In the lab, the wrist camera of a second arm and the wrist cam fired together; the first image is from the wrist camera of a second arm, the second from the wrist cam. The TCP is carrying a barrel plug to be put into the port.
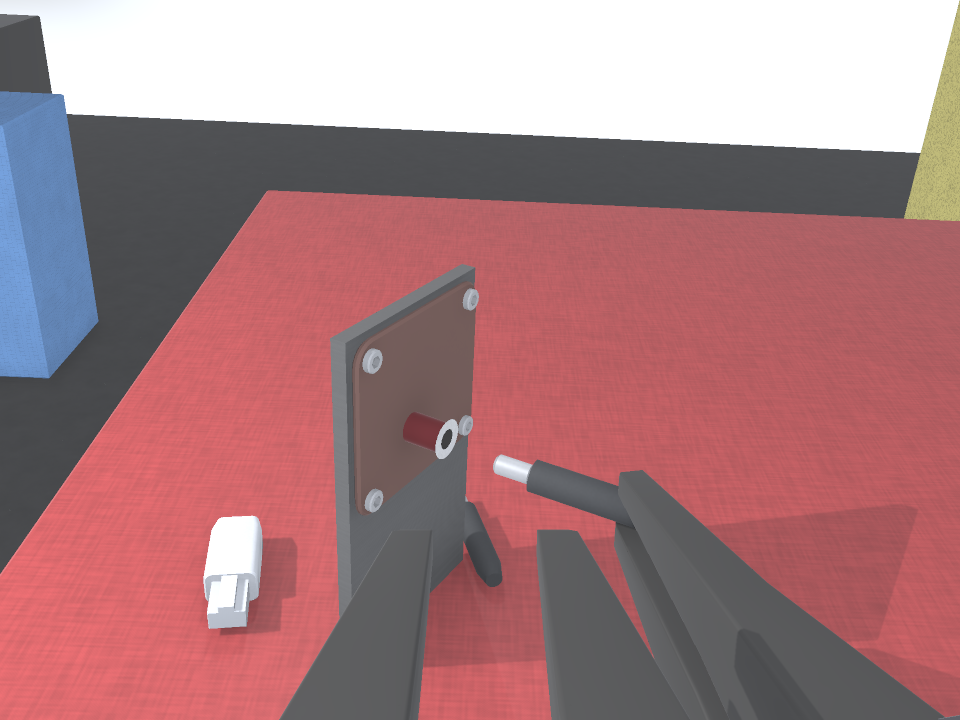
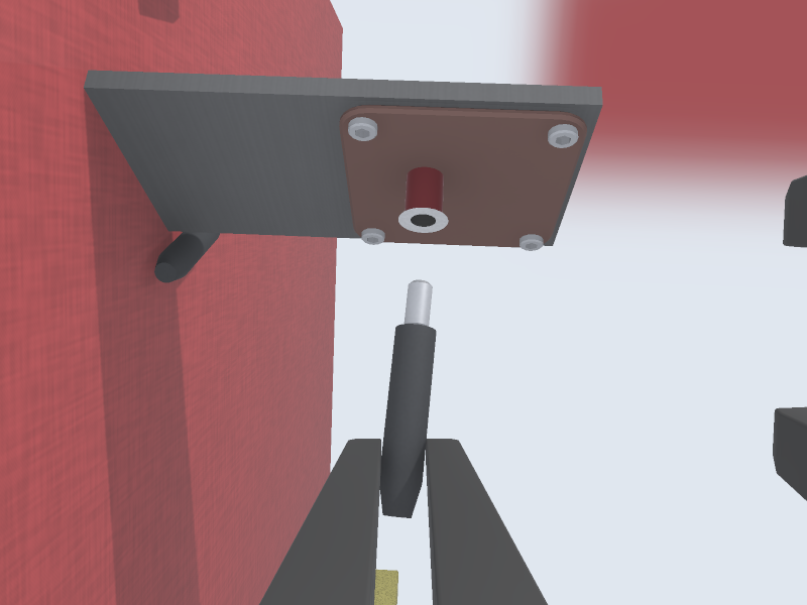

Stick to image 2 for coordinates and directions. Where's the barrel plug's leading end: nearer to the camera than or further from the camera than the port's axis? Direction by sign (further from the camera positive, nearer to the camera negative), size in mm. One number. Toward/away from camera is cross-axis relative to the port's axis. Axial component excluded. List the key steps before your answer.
Image 2: tip at [420, 282], port at [423, 220]
Image 1: tip at [495, 463], port at [446, 439]
Let g be the gap along the axis, d the offset away from image 2's camera, and s the offset to the right in image 2
s ≈ 0.1 mm
In image 2 it looks 13.9 mm out along the axis: 0.87 g + 0.5 d = 13.9
In image 1 it looks 1.7 mm across the axis (down is positive): -0.58 d - 0.81 s = 1.7
Solving: g = 17.7 mm, d = -3.1 mm
=> -3.1

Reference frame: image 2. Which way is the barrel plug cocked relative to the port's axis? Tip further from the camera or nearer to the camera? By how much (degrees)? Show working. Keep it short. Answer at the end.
If it were straight, the barrel plug would be seen about 65° from end-on
It's seen about 71° from end-on
Its rear end leans 71 - 65 = 6° further from the camera, so its tip points nearer to the camera
=> 6 degrees nearer
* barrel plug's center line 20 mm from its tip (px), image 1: [564, 486]
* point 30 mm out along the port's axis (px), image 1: [540, 472]
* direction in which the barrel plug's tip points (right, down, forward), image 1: [-0.91, -0.27, 0.32]
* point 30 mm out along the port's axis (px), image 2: [417, 338]
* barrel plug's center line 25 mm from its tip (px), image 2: [409, 392]
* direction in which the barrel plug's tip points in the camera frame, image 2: [0.10, -0.95, 0.30]
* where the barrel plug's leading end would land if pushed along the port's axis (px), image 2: [423, 214]
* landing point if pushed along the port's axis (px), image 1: [441, 443]

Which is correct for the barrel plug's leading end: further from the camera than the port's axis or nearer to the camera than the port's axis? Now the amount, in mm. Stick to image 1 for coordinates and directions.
2.4 mm nearer
